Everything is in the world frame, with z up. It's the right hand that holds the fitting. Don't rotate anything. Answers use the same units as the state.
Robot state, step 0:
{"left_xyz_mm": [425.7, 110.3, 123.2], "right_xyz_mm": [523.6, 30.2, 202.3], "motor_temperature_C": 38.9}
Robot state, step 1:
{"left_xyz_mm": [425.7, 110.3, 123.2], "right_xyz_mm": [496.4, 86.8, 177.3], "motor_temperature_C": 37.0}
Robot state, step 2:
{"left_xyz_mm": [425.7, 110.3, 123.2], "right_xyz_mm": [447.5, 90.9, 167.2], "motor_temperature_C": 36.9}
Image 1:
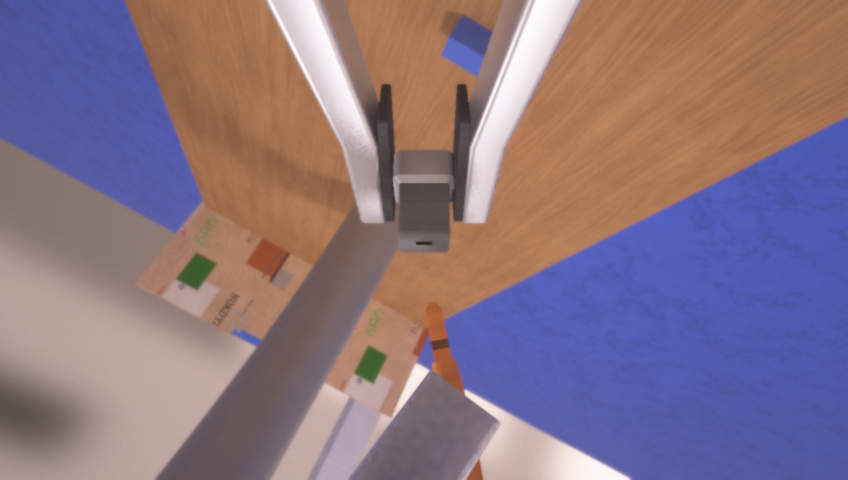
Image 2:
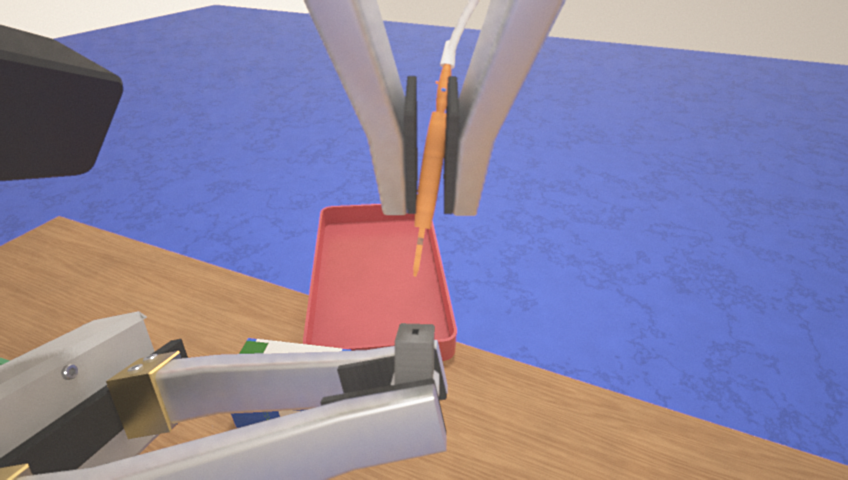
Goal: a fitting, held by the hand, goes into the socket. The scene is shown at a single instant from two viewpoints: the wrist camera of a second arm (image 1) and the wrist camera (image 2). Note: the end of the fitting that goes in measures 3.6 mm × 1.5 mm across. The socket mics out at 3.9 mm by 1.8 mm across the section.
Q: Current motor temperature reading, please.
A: 36.9 C
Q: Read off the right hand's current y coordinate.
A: 90.9 mm
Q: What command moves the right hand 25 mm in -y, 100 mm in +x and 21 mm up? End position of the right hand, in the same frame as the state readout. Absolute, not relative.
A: [547.5, 65.9, 188.2]
